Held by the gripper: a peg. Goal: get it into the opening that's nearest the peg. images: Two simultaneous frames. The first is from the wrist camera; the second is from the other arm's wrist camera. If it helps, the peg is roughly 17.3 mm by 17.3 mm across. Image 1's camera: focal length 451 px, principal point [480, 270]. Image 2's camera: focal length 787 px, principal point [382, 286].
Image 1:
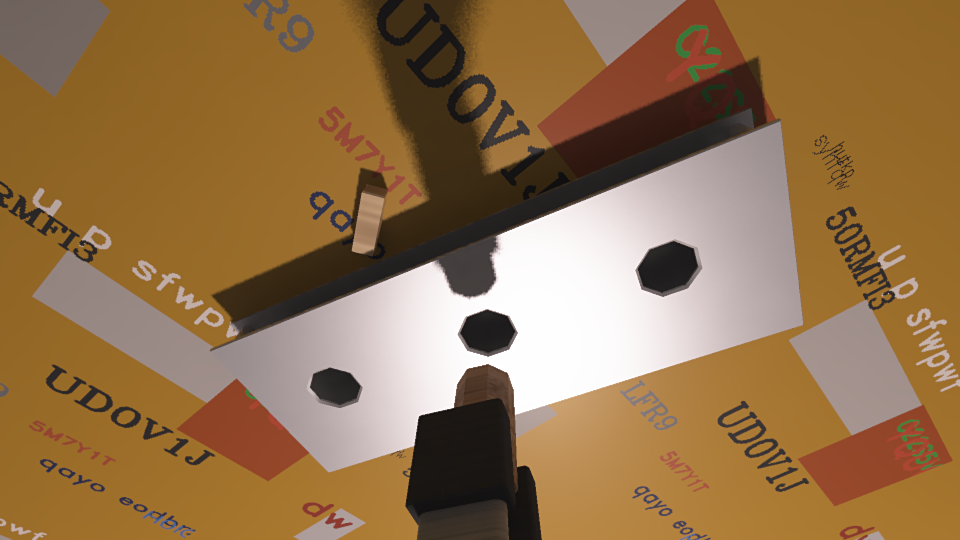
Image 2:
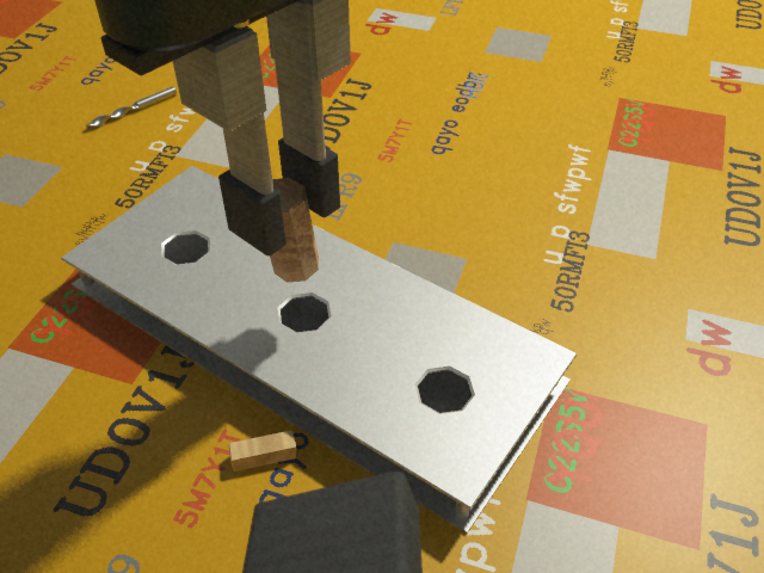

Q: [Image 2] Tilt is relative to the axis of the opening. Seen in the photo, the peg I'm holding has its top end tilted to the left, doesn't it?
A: Yes

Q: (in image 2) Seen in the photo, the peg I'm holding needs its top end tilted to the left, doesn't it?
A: No

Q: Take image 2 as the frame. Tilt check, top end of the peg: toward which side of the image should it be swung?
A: Right

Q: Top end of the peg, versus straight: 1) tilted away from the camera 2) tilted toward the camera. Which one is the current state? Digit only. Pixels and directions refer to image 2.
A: 2

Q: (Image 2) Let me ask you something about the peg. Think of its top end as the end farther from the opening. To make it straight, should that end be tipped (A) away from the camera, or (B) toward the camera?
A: A

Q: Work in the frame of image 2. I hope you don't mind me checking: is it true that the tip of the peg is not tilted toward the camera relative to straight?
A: Yes

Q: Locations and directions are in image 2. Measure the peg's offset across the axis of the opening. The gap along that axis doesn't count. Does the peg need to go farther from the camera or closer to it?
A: Farther from the camera, by 1.6 mm.

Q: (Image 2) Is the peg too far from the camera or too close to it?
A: Too close to the camera, by 1.6 mm.

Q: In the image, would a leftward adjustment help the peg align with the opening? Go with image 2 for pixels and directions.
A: No

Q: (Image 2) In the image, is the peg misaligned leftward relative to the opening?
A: Yes
